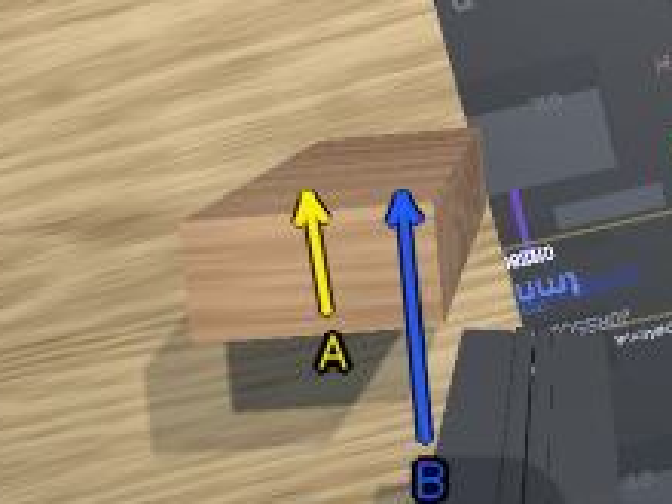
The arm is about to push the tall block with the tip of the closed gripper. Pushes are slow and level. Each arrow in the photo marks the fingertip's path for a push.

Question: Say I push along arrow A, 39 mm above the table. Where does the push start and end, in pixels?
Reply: From (326, 310) to (307, 196)

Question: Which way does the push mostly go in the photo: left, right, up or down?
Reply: up

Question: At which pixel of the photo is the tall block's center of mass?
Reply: (367, 211)

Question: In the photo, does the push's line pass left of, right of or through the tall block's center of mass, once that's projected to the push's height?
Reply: Left of it

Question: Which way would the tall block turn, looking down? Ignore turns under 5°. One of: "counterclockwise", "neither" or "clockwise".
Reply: clockwise
